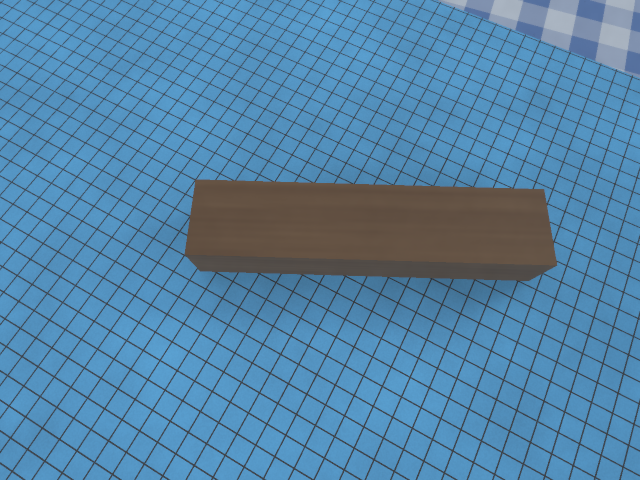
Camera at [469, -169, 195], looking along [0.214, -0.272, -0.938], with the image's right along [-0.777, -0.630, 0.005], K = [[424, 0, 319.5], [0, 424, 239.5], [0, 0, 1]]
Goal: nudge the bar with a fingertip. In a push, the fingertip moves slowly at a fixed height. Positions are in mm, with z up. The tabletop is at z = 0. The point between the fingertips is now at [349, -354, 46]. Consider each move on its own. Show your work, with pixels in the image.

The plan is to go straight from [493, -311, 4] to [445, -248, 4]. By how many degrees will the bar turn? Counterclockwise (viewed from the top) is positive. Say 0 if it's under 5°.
Center of mass: [366, 231]
Path: [451, 141] to [465, 289]
Looking along the push, its line passes 46 mm left of the center of mass.
Pushing on the left turns it clockwise.
Answer: -30

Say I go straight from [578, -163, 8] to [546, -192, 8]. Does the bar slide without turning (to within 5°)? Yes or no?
Center of mass: [366, 231]
Path: [128, 250] to [221, 244]
The line of the push goes through the center of mass.
That leaves almost no lever to turn it.
Answer: Yes

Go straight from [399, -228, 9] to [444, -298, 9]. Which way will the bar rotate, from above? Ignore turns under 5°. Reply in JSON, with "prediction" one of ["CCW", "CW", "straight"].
Center of mass: [366, 231]
Path: [537, 390] to [527, 209]
Looking along the push, its line passes 76 mm right of the center of mass.
Pushing on the right turns it counterclockwise.
Answer: {"prediction": "CCW"}
